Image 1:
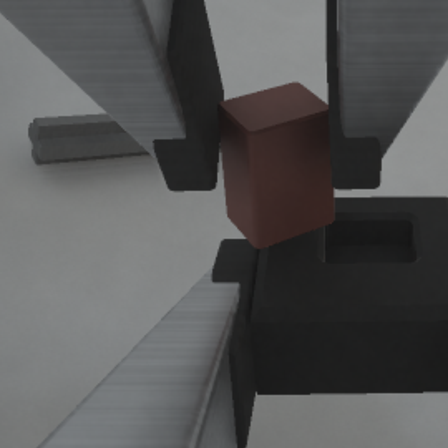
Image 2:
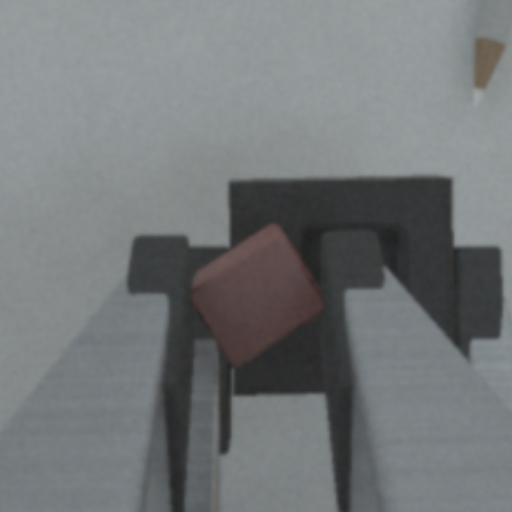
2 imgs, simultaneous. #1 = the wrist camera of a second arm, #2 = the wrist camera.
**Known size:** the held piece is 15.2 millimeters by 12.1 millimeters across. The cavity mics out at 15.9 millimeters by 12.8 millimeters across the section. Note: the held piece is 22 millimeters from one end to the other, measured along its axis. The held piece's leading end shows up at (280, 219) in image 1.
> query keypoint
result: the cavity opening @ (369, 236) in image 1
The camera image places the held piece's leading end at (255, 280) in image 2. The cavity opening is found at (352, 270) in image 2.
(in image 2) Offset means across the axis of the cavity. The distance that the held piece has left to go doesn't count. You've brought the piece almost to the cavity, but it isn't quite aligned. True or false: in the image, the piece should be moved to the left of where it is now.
False

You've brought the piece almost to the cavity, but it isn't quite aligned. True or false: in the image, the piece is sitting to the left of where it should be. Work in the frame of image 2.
True

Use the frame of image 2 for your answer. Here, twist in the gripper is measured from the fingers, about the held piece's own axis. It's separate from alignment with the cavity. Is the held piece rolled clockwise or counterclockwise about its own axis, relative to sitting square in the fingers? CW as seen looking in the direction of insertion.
Counterclockwise

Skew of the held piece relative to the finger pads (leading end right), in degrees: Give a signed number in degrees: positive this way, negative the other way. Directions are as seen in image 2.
-1

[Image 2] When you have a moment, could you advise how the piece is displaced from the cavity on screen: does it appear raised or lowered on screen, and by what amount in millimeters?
Lowered, 1.1 mm

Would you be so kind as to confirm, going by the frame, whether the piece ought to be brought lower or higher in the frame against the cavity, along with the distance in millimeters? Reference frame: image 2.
Higher, 1.1 mm

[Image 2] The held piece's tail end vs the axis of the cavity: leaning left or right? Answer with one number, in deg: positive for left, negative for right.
-1

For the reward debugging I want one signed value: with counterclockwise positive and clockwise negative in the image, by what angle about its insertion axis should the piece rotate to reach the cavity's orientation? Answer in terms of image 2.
-32°
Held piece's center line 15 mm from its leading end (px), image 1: (276, 143)
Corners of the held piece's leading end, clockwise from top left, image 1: (228, 216), (301, 191), (333, 222), (258, 250)
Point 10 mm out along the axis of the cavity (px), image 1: (370, 189)
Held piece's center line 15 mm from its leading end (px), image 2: (256, 294)
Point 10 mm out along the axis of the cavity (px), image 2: (358, 277)
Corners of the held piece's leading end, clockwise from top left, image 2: (196, 276), (274, 224), (314, 285), (235, 337)
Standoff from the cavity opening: 4.4 mm
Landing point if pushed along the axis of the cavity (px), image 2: (255, 277)
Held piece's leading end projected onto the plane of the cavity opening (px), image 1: (282, 240)
